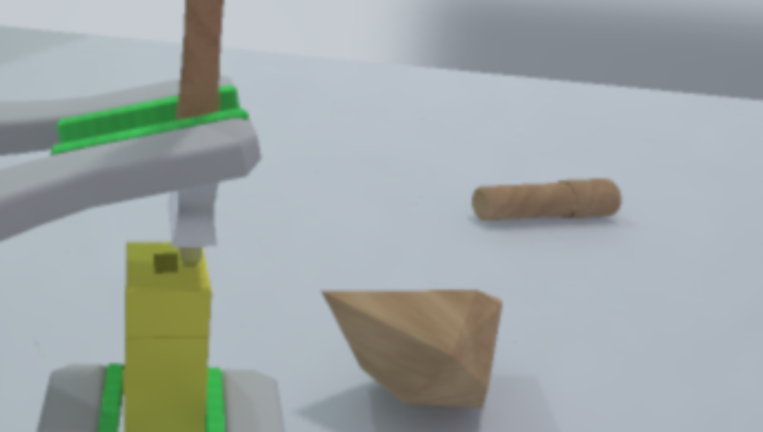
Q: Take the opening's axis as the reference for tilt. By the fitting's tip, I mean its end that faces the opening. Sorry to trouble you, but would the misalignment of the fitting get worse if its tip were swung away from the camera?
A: Yes
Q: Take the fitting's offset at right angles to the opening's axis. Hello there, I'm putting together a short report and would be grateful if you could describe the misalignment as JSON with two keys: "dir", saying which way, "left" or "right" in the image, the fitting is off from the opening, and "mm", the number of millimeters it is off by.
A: {"dir": "right", "mm": 2.8}
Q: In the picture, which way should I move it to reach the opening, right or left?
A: left
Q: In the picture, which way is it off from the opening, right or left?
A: right
